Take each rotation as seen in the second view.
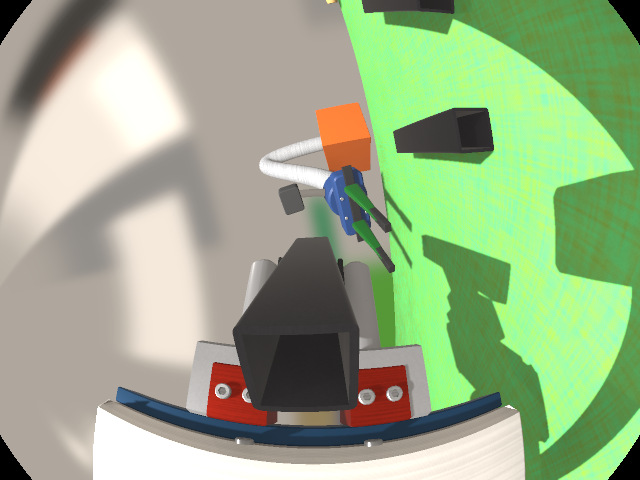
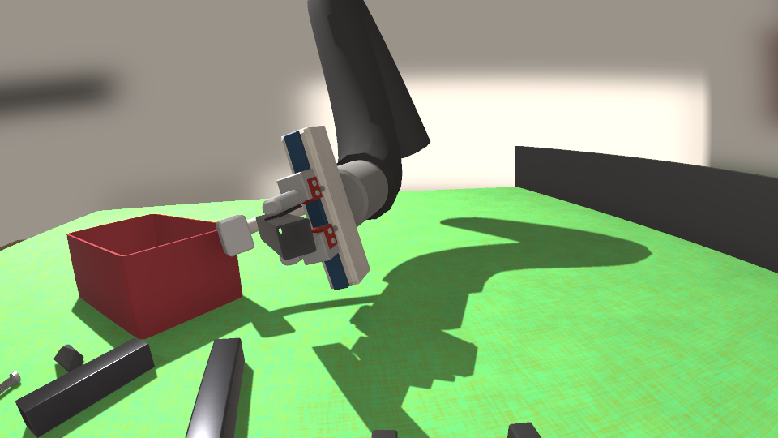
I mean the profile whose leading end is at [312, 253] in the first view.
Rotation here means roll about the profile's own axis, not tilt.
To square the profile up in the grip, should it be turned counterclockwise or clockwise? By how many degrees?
4.8° counterclockwise
